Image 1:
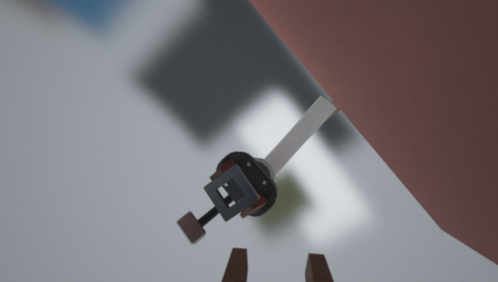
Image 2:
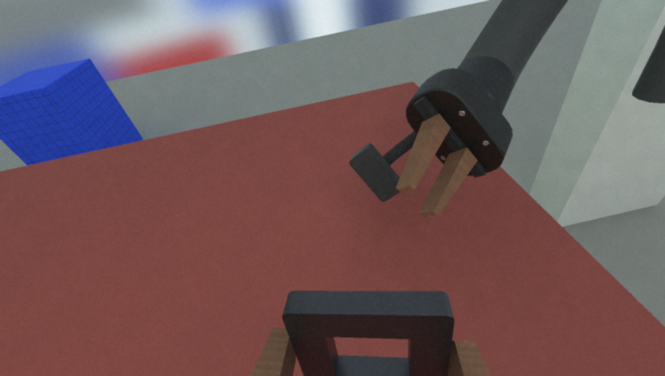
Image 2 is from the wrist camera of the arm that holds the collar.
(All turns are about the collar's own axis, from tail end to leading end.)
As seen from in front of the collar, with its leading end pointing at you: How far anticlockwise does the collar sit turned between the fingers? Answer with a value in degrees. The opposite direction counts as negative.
-6
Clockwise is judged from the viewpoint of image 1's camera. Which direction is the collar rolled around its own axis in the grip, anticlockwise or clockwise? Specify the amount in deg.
Clockwise, 6°
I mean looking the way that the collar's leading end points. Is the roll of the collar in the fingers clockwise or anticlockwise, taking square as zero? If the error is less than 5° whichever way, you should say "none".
Anticlockwise
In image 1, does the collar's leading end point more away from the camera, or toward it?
Toward
